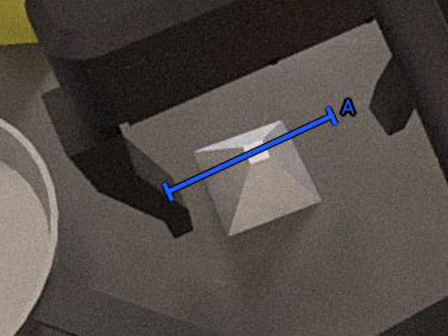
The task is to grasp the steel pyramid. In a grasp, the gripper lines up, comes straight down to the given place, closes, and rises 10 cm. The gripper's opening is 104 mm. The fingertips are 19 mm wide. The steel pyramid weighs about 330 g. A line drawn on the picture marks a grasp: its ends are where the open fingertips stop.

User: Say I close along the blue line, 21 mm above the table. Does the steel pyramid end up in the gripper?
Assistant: No
